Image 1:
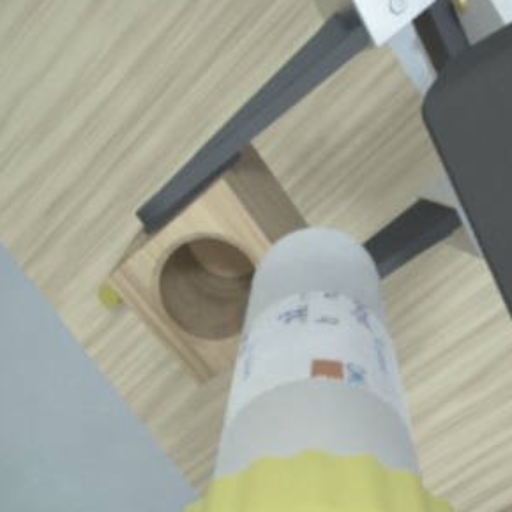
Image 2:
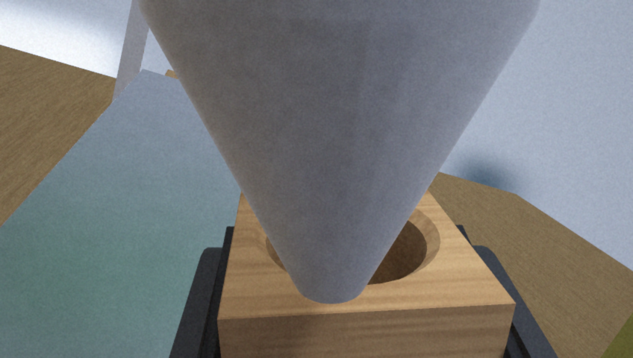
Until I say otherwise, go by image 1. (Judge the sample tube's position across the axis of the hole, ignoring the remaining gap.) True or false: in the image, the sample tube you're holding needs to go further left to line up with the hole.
True
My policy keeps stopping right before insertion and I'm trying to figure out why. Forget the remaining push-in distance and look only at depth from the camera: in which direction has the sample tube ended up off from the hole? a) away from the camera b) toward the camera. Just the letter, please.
b
